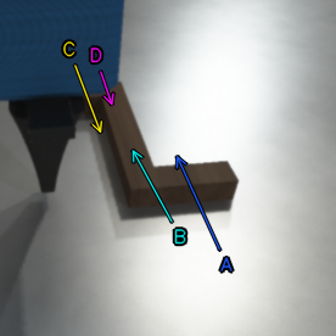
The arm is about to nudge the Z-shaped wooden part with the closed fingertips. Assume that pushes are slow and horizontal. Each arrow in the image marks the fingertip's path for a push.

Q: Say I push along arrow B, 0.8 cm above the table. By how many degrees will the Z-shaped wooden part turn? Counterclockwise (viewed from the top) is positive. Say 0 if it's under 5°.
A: 0
